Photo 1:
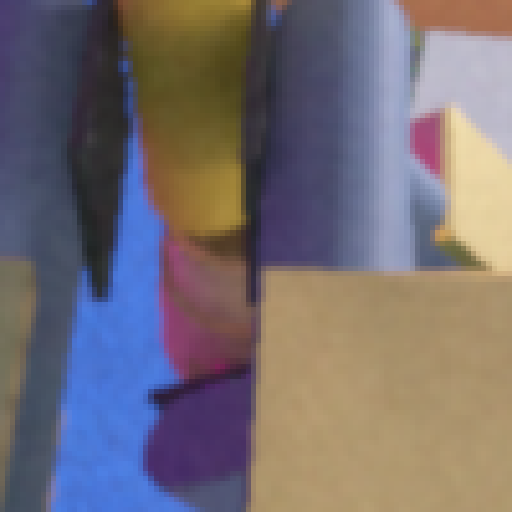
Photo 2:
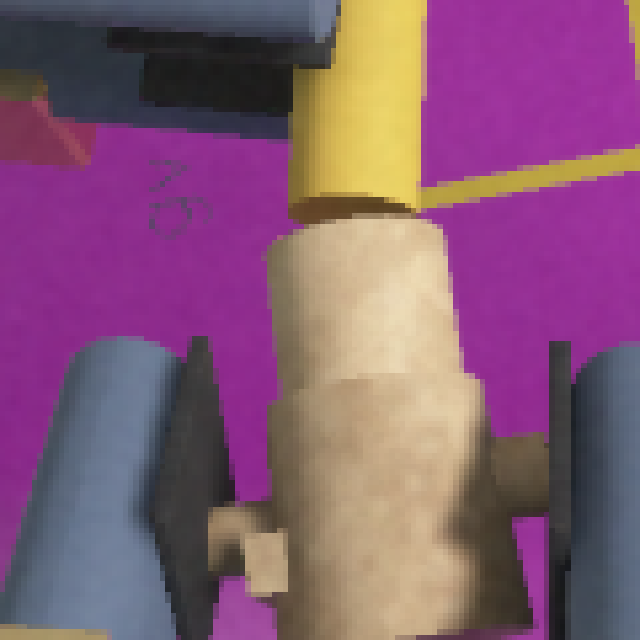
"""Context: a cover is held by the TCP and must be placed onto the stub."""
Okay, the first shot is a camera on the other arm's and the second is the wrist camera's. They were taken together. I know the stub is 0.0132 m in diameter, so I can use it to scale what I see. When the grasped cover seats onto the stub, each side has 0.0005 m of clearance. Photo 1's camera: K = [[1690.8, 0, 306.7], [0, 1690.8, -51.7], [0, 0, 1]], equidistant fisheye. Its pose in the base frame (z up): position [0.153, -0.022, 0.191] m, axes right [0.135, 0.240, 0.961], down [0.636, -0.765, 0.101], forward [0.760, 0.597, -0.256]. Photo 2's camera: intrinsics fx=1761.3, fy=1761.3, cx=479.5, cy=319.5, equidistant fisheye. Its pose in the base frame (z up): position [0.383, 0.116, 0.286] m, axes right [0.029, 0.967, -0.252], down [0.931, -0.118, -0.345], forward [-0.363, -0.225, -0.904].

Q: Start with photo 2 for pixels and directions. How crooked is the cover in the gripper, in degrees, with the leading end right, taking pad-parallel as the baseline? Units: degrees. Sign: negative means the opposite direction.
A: -9
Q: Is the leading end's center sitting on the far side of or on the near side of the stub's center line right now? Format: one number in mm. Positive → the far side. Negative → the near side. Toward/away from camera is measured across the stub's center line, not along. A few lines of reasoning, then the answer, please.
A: Photo 2: leading end at [353, 244], stub at [352, 214]
Photo 1: leading end at [236, 201], stub at [204, 184]
Let g be the gap along the axis, d the offset away from photo 2's camera, and s the offset to the right in photo 2
s ≈ 0.2 mm
In photo 2 it looks 2.8 mm out along the axis: 0.95 g + 0.3 d = 2.8
In photo 1 it looks 3.4 mm across the axis (right is positive): -1.0 d + 0.03 s = 3.4
Solving: g = 4.0 mm, d = -3.4 mm
=> -3.4
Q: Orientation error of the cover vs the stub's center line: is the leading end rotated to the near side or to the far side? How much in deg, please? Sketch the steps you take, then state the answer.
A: If it were straight, the cover would be seen about 74° from end-on
It's seen about 73° from end-on
Its back end leans 74 - 73 = 1° to the near side, so its leading end points to the far side
=> 1 degree to the far side
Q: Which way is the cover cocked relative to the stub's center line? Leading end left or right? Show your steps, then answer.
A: Leading end at [353, 244]
30 mm back along its center line: [394, 551]
If it were straight, that would be at [342, 553]
The difference has a component of 51.5 px right
At about 10.75 px/mm, that's 51.5 / 10.75 = 4.8 mm
Its back end leans asin(4.8 / 30) = 9° that way, so its leading end points left
=> Left
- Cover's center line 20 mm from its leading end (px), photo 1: [244, 269]
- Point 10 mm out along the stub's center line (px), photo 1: [209, 234]
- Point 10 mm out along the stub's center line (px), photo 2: [348, 312]
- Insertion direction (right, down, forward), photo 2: [0.02, -0.97, 0.24]
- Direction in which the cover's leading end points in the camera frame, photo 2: [-0.14, -0.96, 0.24]
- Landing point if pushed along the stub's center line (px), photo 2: [355, 204]
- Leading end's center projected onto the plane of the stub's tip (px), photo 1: [234, 180]
